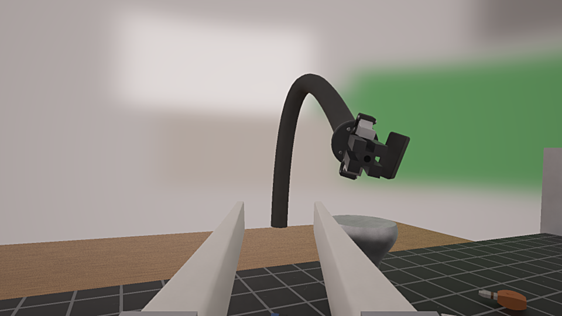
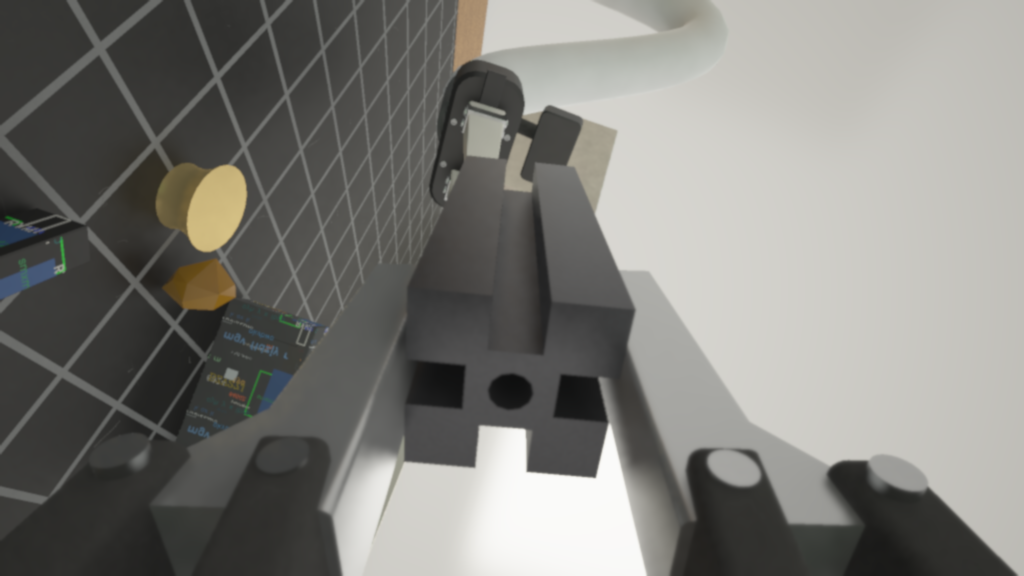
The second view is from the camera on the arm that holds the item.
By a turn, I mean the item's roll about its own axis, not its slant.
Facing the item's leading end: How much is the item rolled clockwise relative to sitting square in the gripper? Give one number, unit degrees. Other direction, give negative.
-5
